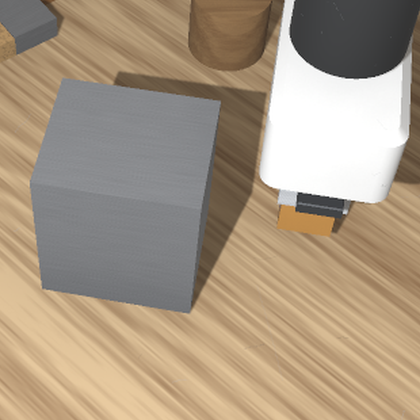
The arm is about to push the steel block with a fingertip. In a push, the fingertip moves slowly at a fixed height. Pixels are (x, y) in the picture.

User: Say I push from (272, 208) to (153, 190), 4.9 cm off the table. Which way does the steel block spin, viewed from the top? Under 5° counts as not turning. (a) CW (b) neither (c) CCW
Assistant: b

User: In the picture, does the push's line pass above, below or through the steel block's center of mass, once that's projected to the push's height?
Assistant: Through it

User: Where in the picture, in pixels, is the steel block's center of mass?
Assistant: (127, 198)

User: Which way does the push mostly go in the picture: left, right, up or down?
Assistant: left
